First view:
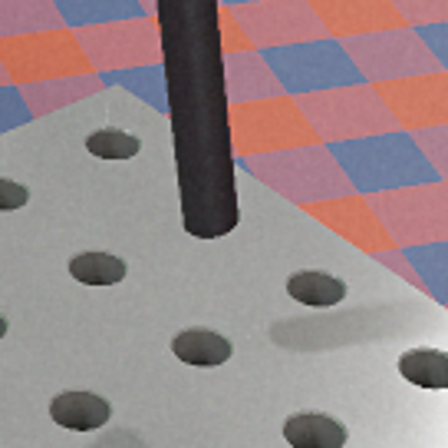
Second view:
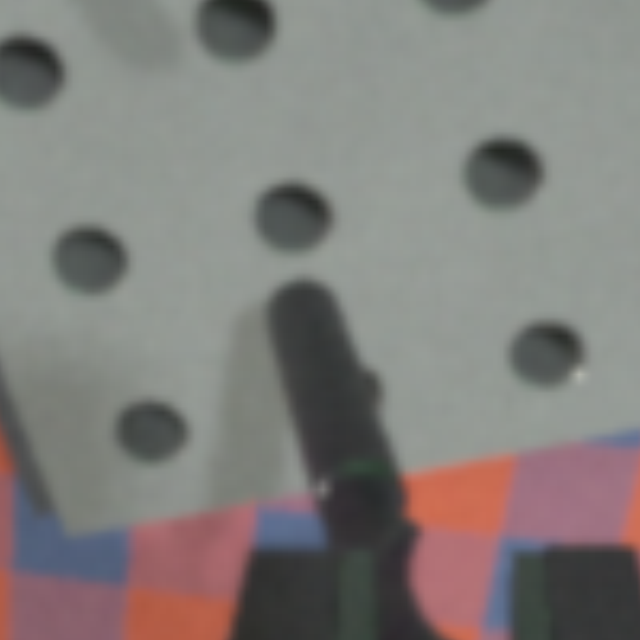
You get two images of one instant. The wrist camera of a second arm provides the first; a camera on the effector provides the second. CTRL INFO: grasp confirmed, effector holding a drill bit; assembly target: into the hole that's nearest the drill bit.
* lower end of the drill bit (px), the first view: [211, 226]
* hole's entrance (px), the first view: [201, 346]
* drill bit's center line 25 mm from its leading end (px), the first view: [192, 50]
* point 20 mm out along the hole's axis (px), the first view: [219, 224]
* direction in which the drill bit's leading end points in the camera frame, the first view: [0.18, 0.73, 0.66]
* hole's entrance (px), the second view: [292, 219]
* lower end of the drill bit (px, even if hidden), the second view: [301, 312]
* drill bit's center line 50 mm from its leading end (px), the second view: [383, 567]
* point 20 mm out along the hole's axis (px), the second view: [280, 319]
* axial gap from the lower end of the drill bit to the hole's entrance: 18 mm
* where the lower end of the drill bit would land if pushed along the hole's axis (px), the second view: [311, 221]
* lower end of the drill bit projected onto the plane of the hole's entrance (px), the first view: [196, 337]

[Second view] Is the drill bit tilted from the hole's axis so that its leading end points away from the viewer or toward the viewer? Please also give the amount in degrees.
away, 10 degrees

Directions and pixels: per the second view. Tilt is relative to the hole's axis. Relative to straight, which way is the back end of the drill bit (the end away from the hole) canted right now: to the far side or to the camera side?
Camera side

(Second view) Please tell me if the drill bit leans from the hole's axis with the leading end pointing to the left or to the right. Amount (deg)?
left, 9 degrees

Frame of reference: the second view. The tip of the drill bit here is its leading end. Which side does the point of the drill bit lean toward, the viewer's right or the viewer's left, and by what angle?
The viewer's left, 9°

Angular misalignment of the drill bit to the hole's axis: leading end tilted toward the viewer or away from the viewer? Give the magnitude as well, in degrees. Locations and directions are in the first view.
toward, 4 degrees
